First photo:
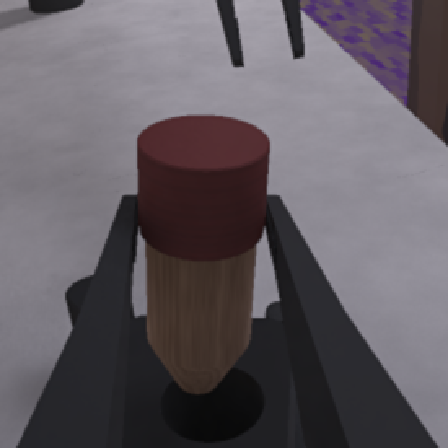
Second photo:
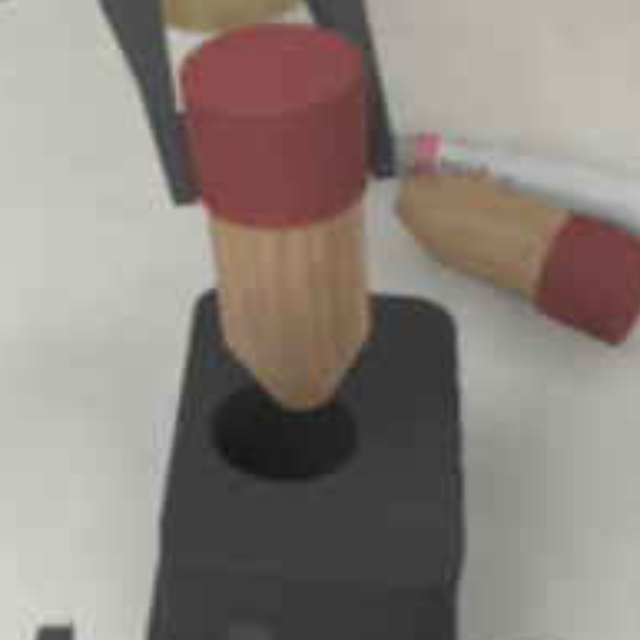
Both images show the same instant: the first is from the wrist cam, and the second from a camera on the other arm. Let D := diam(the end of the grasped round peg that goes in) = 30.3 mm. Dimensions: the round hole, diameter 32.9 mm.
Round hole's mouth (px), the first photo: (212, 401)
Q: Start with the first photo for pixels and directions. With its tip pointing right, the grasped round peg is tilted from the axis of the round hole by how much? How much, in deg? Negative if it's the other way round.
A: -7
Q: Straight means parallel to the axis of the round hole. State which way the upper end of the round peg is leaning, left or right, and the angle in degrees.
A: Right, 7 degrees
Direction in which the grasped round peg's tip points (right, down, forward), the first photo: [0.00, 0.87, 0.50]
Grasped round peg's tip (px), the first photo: (197, 378)
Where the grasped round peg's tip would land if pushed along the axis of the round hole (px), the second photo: (299, 426)
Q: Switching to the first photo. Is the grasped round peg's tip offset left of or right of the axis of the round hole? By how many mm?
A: Left, 3.7 mm
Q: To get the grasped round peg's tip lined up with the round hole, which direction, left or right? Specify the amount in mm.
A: Right, 3.7 mm
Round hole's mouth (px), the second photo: (283, 429)
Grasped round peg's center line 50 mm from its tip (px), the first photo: (200, 241)
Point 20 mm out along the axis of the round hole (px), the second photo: (287, 360)
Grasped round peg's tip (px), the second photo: (302, 389)
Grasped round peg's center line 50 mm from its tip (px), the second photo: (284, 199)
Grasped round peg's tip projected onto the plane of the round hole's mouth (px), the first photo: (200, 404)
